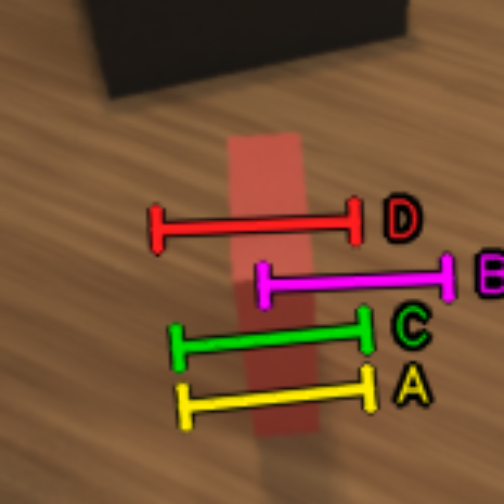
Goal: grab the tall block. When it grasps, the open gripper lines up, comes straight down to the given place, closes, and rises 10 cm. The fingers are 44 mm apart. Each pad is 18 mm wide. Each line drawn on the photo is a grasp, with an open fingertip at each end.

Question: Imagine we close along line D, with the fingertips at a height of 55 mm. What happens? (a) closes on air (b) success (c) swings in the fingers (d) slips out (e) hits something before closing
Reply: b
